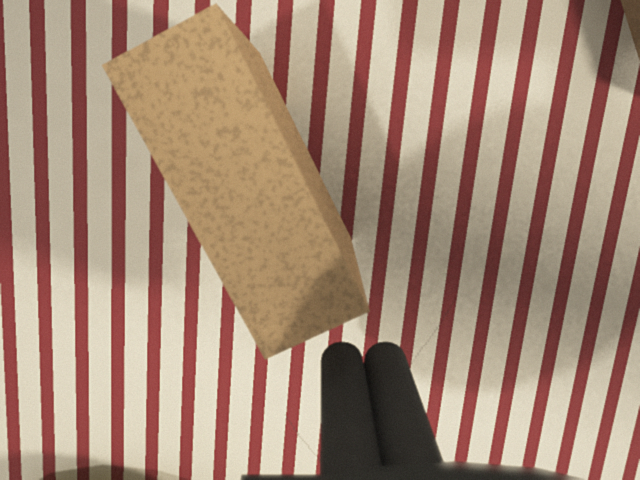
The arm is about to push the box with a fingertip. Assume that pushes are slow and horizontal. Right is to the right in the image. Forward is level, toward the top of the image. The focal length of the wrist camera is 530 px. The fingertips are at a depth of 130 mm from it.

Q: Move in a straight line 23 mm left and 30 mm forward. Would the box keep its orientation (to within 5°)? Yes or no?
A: No

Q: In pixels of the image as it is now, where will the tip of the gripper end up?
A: (263, 260)

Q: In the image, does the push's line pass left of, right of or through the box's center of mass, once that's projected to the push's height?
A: Left of it
